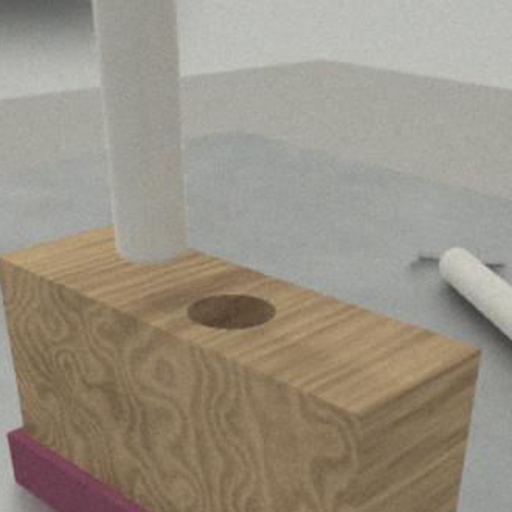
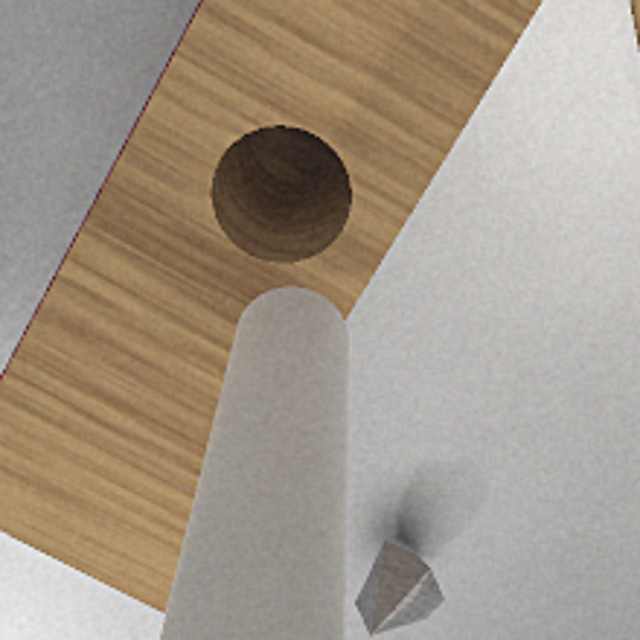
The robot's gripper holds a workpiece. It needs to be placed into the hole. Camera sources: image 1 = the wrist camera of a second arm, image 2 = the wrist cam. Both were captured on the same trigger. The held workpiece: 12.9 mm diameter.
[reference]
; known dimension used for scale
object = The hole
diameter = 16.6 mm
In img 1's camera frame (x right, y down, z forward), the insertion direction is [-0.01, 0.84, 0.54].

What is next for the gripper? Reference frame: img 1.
Shift the workpiece 0.0139 m to the right and 0.0027 m toward the viewer. Then slide it straight in.
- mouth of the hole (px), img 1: [231, 311]
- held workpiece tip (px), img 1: [152, 252]
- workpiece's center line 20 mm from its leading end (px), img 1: [144, 137]
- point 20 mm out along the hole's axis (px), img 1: [230, 202]
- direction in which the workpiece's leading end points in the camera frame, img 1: [0.00, 0.83, 0.56]
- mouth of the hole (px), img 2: [281, 195]
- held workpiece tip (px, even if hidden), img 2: [292, 337]
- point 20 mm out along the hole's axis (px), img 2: [267, 240]
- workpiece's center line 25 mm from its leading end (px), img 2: [281, 423]
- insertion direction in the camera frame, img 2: [0.00, -0.35, 0.94]
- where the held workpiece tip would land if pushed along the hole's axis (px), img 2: [298, 308]
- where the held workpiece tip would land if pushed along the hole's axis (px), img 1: [156, 307]
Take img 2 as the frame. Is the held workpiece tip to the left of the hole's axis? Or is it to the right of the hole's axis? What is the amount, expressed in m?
0.0051 m right
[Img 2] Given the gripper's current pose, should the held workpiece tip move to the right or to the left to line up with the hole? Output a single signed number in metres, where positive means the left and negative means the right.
0.0051
